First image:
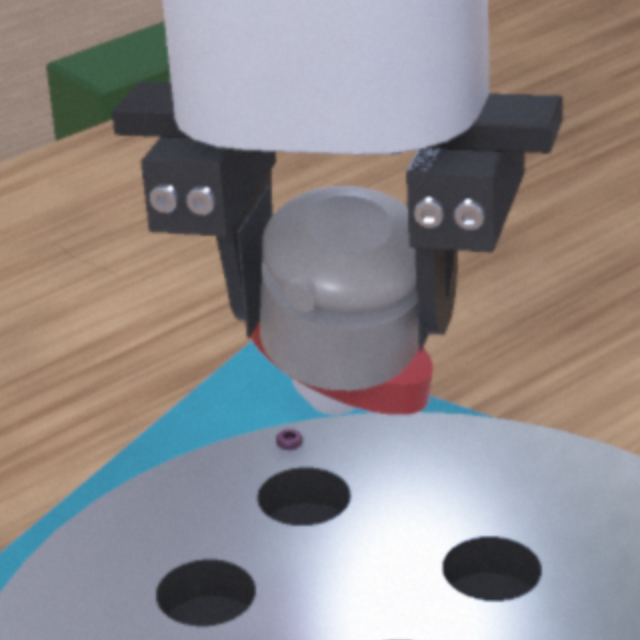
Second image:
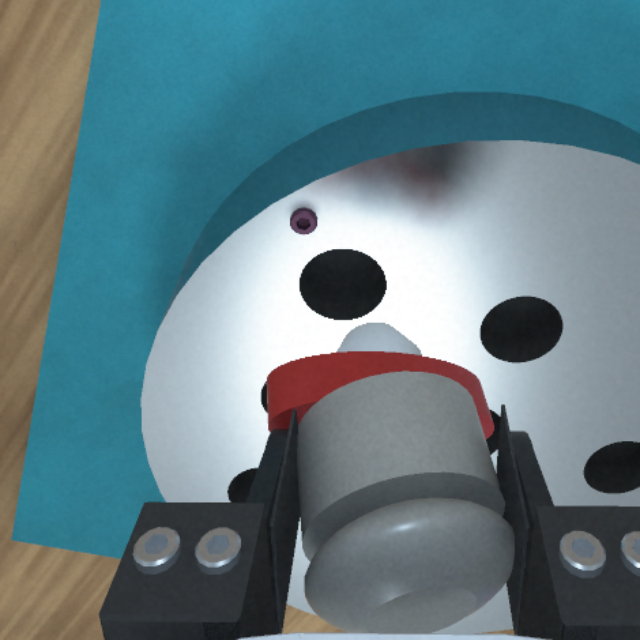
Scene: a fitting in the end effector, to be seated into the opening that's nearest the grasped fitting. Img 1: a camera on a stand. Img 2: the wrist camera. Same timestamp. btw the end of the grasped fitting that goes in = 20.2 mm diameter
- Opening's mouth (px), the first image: x=304, y=496
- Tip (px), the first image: x=334, y=394
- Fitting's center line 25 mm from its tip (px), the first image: x=340, y=319
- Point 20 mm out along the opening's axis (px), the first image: x=300, y=428
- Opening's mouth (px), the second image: x=343, y=285
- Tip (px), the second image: x=370, y=340
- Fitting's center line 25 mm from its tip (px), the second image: x=390, y=447
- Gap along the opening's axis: 27.0 mm
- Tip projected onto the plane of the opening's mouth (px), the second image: x=369, y=268
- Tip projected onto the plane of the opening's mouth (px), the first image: x=337, y=487

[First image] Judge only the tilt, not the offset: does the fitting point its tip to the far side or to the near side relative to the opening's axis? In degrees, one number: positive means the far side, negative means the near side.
13

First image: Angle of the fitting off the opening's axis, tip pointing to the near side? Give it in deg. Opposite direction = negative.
-13

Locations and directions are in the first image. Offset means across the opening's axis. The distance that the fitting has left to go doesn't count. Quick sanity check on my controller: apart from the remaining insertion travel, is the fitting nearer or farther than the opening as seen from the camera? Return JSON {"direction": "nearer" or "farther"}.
{"direction": "farther"}

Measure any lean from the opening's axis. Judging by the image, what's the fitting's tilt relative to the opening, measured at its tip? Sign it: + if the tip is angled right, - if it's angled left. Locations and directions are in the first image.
-4°

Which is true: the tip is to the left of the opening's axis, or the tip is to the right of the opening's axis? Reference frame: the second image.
Right

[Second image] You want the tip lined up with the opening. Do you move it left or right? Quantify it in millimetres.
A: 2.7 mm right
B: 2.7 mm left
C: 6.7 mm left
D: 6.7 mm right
C
